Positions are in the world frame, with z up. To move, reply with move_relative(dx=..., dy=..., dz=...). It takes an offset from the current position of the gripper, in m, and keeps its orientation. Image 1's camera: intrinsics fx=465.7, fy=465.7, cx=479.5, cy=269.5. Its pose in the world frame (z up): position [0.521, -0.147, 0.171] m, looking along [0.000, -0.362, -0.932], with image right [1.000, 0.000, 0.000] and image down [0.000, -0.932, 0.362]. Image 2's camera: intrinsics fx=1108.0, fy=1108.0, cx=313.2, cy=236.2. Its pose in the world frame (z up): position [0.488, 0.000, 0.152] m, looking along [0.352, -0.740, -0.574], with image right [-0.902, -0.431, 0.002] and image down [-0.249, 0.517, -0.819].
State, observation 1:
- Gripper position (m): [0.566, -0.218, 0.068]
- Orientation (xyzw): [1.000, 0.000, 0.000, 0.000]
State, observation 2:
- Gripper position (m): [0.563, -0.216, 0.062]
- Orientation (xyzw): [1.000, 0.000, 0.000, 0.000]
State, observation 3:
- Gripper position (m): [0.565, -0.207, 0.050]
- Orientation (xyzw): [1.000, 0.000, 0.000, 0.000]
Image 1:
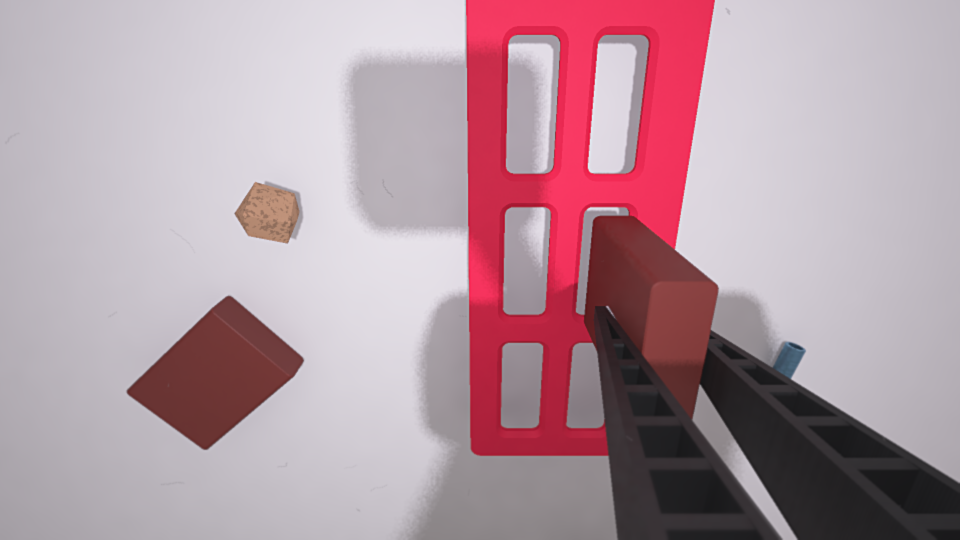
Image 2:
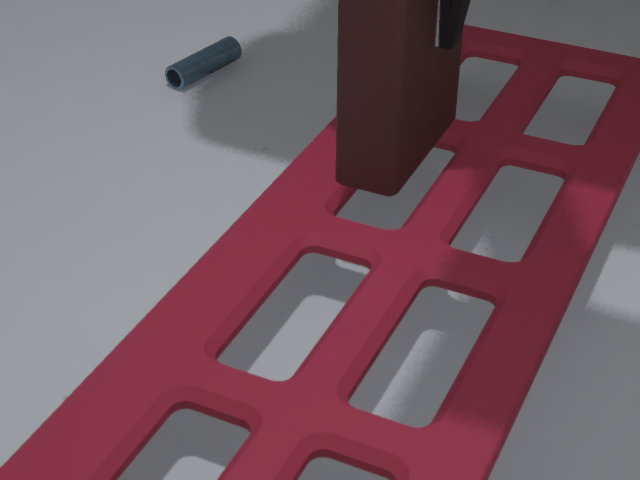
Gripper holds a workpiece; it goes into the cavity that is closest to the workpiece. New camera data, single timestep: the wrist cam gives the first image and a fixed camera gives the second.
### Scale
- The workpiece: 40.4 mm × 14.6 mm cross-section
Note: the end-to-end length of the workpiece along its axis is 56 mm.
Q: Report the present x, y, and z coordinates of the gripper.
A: [0.565, -0.207, 0.050]
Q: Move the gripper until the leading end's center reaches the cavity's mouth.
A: move_relative(dx=0.000, dy=0.000, dz=-0.006)
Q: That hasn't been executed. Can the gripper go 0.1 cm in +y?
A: move_relative(dx=0.000, dy=0.001, dz=0.000)
